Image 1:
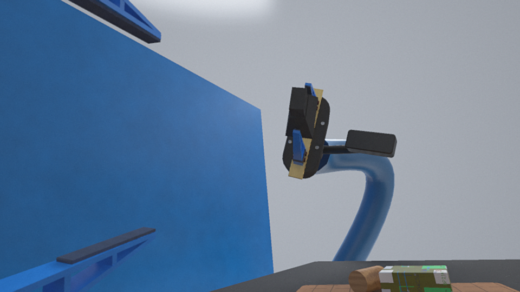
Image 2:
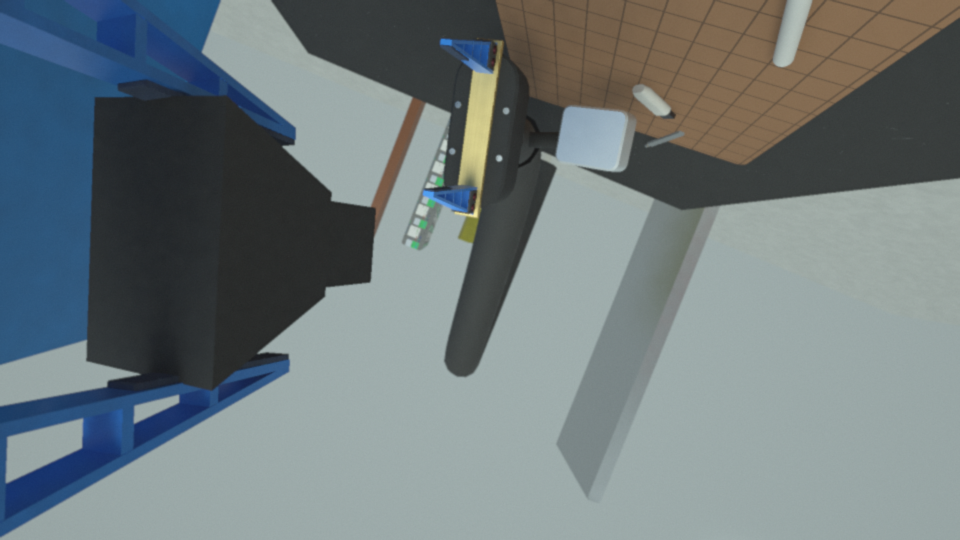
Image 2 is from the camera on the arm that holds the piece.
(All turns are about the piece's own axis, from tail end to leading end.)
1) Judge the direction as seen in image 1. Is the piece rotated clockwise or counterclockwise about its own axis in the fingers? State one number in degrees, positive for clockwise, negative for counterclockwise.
-5
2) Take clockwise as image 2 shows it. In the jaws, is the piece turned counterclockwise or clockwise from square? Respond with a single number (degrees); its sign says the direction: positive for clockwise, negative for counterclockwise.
5
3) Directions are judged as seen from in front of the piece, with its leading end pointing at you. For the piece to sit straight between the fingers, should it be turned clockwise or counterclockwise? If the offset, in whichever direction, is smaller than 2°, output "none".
clockwise
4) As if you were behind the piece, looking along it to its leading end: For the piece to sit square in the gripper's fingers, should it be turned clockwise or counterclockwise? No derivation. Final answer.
counterclockwise
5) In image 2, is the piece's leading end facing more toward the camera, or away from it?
away
